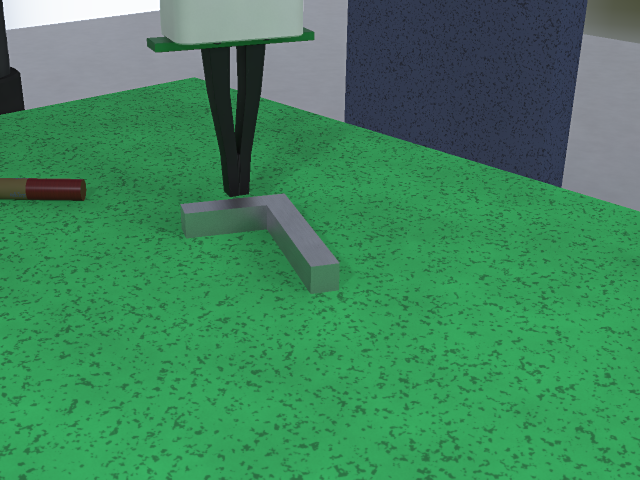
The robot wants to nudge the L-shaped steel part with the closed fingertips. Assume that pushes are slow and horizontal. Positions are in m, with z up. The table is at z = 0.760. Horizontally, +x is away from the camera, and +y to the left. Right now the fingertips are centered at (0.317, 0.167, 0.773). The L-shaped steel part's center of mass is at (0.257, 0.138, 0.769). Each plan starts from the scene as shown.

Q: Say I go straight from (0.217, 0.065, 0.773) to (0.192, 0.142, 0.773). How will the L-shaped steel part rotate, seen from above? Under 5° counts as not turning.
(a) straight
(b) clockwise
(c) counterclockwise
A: b

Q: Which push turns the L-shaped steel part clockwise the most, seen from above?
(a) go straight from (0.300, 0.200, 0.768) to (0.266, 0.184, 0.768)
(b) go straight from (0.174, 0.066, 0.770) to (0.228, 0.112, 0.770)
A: (b)

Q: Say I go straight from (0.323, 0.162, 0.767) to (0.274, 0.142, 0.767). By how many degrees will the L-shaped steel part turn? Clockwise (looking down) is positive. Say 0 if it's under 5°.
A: 0

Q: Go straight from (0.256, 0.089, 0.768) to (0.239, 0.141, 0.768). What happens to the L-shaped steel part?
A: It slides, and turns clockwise by about 25° (seen from above).

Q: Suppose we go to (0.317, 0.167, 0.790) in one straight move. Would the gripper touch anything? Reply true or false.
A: false

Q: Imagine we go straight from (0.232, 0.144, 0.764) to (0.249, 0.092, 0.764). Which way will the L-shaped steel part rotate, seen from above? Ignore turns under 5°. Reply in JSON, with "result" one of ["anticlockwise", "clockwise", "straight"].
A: {"result": "anticlockwise"}

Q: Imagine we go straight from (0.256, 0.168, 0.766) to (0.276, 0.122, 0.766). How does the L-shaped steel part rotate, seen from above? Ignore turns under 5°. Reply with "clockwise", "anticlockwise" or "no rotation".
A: clockwise

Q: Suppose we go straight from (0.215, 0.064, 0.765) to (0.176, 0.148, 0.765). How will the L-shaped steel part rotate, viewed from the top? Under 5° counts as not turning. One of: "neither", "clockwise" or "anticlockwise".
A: clockwise

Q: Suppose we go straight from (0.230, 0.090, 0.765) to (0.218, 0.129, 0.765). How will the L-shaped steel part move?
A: It slides, and turns clockwise by about 25° (seen from above).

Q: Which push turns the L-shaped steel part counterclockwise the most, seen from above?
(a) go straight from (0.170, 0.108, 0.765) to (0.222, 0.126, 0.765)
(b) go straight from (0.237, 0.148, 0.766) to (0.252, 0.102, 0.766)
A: (b)
